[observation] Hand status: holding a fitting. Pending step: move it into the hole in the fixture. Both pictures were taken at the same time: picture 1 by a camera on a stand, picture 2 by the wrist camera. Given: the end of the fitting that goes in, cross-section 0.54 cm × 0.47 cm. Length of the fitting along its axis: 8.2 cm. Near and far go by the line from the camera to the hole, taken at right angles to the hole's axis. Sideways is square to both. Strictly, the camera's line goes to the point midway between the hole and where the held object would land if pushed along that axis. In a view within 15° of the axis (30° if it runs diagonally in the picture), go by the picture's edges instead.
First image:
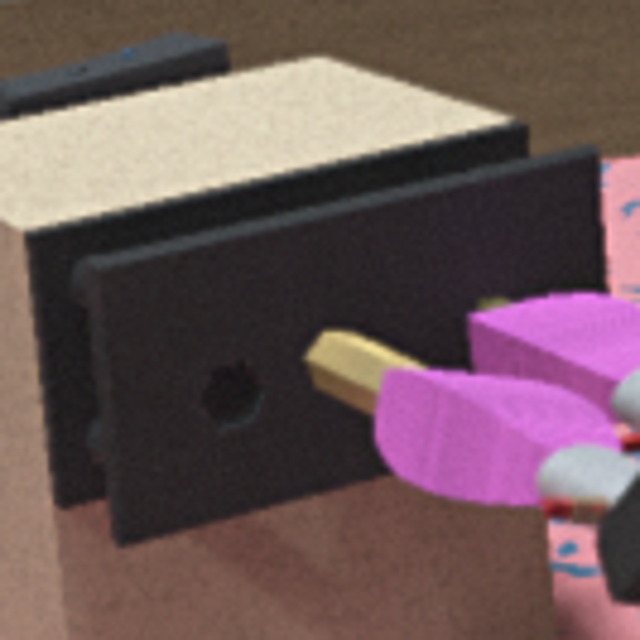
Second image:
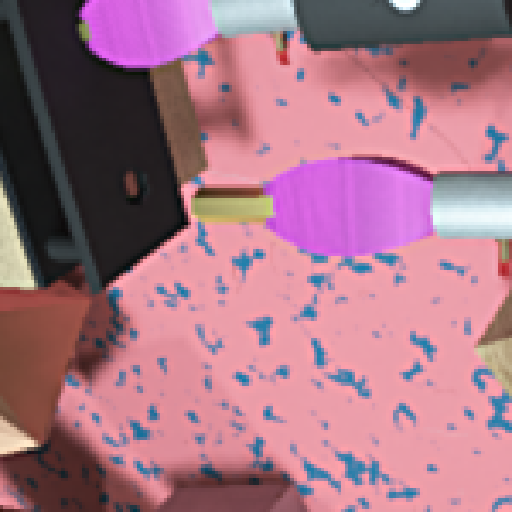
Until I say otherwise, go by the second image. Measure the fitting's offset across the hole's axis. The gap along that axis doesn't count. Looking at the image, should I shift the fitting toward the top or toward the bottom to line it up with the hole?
Shift it toward the top of the image.
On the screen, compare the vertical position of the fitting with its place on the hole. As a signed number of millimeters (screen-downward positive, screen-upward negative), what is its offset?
+2.9 mm
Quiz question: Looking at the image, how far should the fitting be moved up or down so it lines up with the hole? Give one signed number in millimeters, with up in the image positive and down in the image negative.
+2.9 mm
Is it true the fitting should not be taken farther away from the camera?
No
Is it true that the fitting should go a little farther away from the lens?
Yes
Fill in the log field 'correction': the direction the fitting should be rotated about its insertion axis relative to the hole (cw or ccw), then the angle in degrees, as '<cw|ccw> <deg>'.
ccw 17.8
